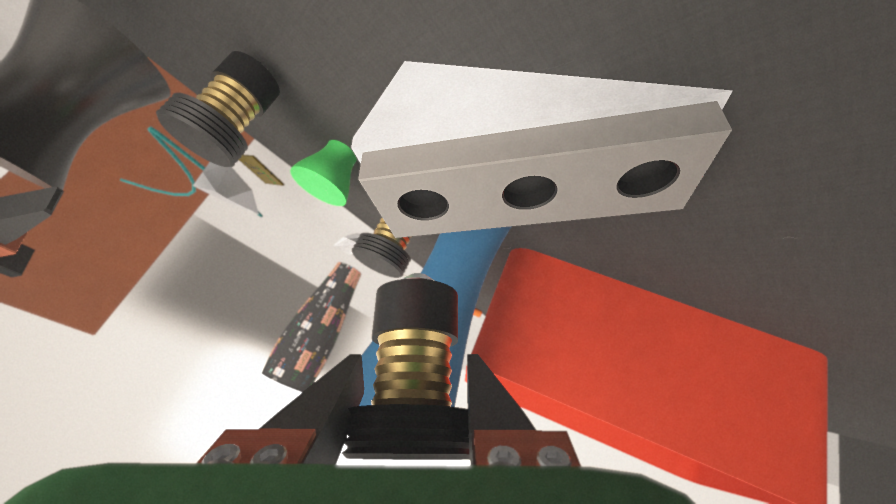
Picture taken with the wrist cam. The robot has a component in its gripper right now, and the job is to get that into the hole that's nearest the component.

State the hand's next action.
It's lined up and straight, so guide it straight in.
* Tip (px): (418, 277)
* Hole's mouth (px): (423, 206)
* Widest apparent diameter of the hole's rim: 48 px
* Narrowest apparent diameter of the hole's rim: 28 px
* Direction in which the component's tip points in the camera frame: [0.01, -0.88, 0.48]
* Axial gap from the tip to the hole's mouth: 26.8 mm
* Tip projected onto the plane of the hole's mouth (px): (421, 205)
